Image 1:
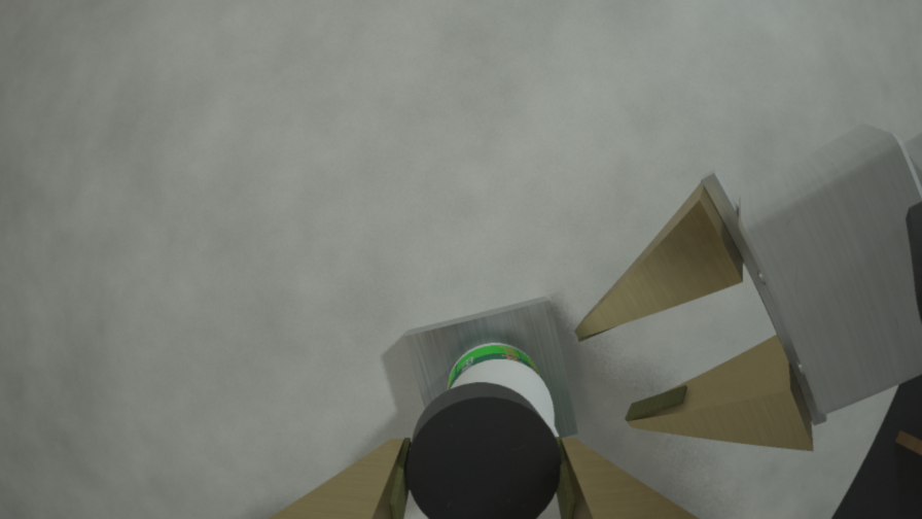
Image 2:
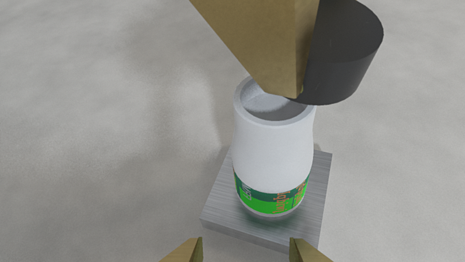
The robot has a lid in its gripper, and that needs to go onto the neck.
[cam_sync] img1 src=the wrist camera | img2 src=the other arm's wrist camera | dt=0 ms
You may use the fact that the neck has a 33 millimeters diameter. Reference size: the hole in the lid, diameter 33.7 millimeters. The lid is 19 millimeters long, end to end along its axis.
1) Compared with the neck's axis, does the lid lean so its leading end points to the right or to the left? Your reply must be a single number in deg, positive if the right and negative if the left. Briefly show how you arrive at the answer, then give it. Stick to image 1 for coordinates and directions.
Leading end at (479, 447)
10 mm back along its center line: (482, 459)
If it were straight, that would be at (481, 463)
The difference has a component of 2.0 px to the right
At about 4.0 px/mm, that's 2.0 / 4.0 = 0.5 mm
Its rear end leans asin(0.5 / 10) = 3° that way, so its leading end points to the left
Answer: -3
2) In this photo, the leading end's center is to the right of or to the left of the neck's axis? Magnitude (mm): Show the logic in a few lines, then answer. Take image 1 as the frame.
Leading end at (479, 447), neck at (508, 459)
Gap along the axis ≈ 10.8 mm
Pushed straight on, it lands at (478, 431)
Its miss has a component of 25.3 px to the left
Scale that way ≈ 3.43 px/mm
Offset = 25.3 / 3.43 = 7.4 mm
Answer: 7.4 mm left
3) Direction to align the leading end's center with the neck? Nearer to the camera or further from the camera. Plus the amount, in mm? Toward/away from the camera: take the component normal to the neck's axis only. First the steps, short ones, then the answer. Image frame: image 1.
Image 1: leading end at (479, 447), neck at (508, 459)
Image 2: leading end at (309, 67), neck at (274, 95)
Let g be the gap along the axis, d the offset away from image 1's camera, and s the offset to the right in image 1
s ≈ -7.4 mm
In image 1 it looks -4.7 mm out along the axis: 0.45 g + 0.89 d + 0.05 s = -4.7
In image 2 it looks 10.5 mm out along the axis: 0.73 g + 0.21 d - 0.65 s = 10.5
Solving: g = 10.8 mm, d = -10.3 mm
Answer: 10.3 mm further
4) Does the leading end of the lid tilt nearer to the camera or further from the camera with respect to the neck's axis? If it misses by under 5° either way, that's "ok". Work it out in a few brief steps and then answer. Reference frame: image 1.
If it were straight, the lid would be seen about 25° from end-on
It's seen about 18° from end-on
Its rear end leans 25 - 18 = 7° nearer to the camera, so its leading end points further from the camera
Answer: Further
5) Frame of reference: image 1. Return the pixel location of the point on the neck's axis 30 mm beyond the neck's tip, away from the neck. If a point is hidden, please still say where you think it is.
(518, 512)
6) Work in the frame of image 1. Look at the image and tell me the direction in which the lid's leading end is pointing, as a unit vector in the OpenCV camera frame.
[-0.03, 0.06, 1.00]
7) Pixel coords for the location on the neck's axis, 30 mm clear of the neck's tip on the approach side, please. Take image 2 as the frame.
(277, 24)
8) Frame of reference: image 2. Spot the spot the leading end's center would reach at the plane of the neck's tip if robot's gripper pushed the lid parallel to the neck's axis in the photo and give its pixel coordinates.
(305, 89)
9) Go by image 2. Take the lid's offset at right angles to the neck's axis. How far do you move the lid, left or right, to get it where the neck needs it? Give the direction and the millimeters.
11.8 mm left
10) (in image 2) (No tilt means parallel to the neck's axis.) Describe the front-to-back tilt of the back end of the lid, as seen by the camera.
Leaning toward the camera
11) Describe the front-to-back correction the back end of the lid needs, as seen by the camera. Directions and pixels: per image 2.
Leaning away from the camera
